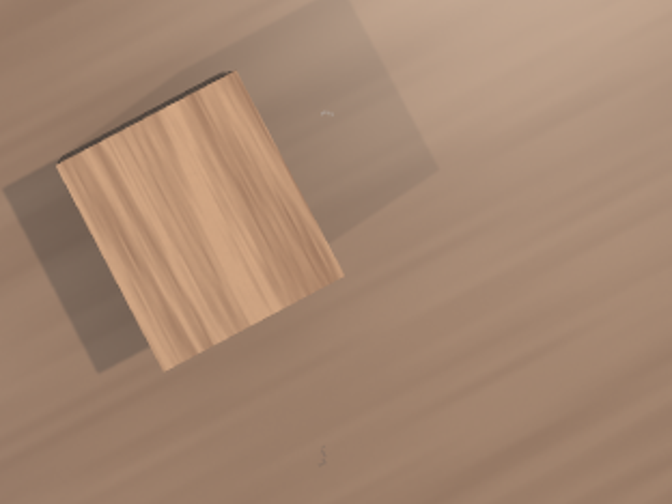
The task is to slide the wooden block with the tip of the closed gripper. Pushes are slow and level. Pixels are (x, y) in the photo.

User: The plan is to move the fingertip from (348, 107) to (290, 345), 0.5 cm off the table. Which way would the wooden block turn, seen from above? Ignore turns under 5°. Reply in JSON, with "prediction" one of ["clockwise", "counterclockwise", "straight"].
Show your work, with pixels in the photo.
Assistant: In the photo, it goes mostly down.
The center of mass is at (193, 212). Projected to the push's height, it's at (189, 206).
The push's line passes right of the center of mass.
Pushing down, right of the center of mass, turns it clockwise.
Answer: {"prediction": "clockwise"}
